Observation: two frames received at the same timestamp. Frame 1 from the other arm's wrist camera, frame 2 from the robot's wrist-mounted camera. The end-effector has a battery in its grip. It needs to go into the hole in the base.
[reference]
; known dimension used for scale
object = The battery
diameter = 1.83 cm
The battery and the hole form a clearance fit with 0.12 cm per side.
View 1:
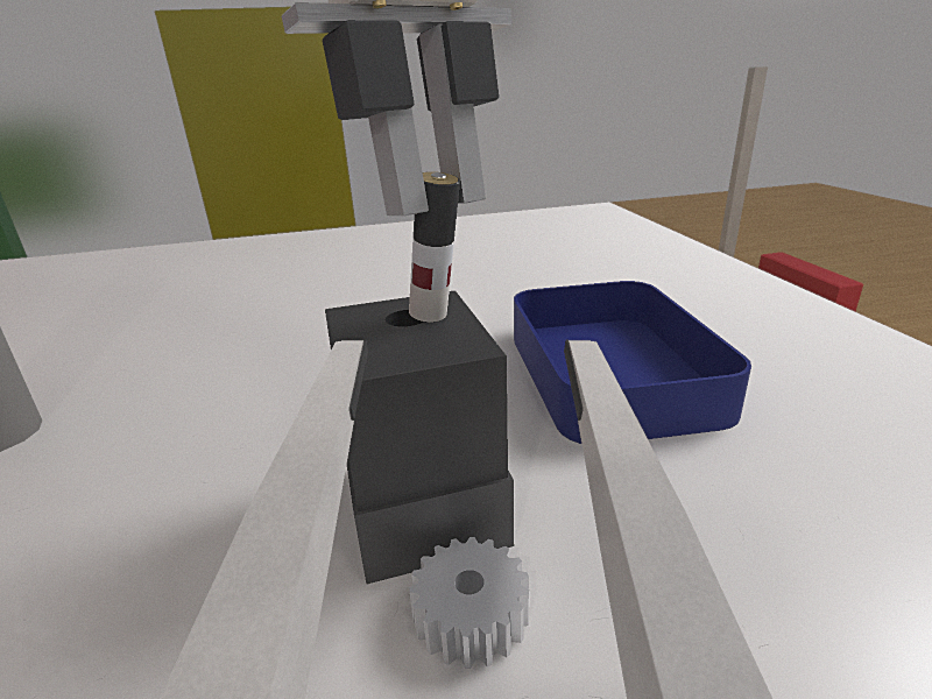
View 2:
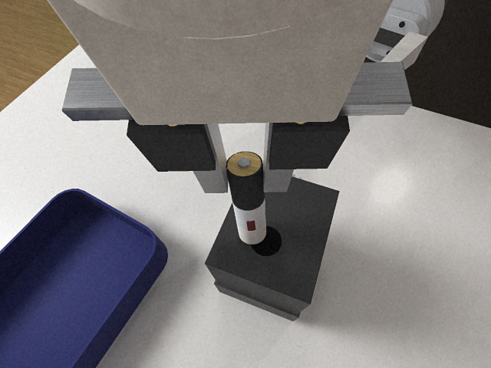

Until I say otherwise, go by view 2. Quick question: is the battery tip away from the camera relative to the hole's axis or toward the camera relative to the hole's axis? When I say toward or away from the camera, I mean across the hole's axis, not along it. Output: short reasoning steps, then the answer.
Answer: View 2: leading end at [252, 232], hole at [266, 240]
View 1: leading end at [427, 312], hole at [406, 317]
Let g be the gap along the axis, d the offset away from view 2's camera, and s the offset to the right in view 2
s ≈ -9.0 mm
In view 2 it looks 4.6 mm out along the axis: 0.31 g + 0.95 d + 0.07 s = 4.6
In view 1 it looks 1.5 mm out along the axis: 0.92 g - 0.35 d - 0.18 s = 1.5
Solving: g = 1.7 mm, d = 4.9 mm
Final answer: away

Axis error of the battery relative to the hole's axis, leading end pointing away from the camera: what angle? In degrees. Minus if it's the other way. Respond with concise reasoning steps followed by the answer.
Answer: If it were straight, the battery would be seen about 20° from end-on
It's seen about 31° from end-on
Its upper end leans 31 - 20 = 11° away from the camera, so its leading end points toward the camera
Final answer: -11

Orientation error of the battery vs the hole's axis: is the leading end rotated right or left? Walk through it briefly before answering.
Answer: Leading end at [252, 232]
50 mm back along its center line: [246, 183]
If it were straight, that would be at [251, 198]
The difference has a component of 5.3 px left
At about 1.93 px/mm, that's 5.3 / 1.93 = 2.7 mm
Its upper end leans asin(2.7 / 50) = 3° that way, so its leading end points right
Final answer: right

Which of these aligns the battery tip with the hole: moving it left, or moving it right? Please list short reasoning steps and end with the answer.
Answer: Leading end at [252, 232], hole at [266, 240]
Gap along the axis ≈ 1.7 mm
Pushed straight in, it lands at [252, 233]
Its miss has a component of 13.6 px left
Scale that way ≈ 1.51 px/mm
Offset = 13.6 / 1.51 = 9.0 mm
Final answer: right
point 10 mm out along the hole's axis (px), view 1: [404, 298]
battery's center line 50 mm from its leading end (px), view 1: [435, 212]
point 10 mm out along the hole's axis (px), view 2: [266, 235]
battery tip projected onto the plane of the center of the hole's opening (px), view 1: [428, 316]
